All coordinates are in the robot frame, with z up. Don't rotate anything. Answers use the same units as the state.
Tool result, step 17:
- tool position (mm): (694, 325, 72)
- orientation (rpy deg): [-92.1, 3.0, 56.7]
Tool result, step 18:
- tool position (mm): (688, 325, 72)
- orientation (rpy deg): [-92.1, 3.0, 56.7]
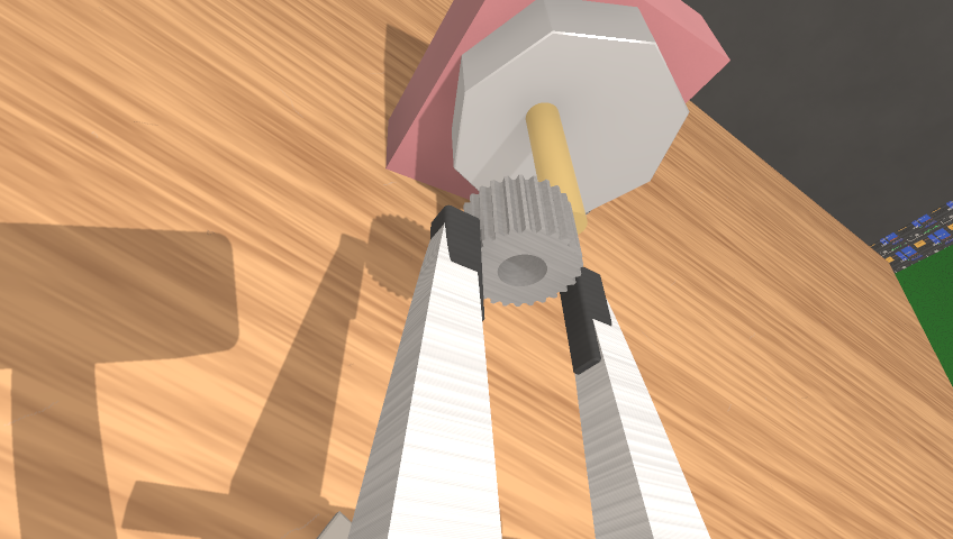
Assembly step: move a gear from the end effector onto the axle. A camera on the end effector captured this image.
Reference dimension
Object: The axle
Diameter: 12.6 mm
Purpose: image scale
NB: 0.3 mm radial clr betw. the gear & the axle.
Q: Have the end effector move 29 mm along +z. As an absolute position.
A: (688, 325, 101)
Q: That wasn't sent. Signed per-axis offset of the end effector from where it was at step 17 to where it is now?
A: (-6, 0, 0)
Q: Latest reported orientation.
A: [-92.1, 3.0, 56.7]
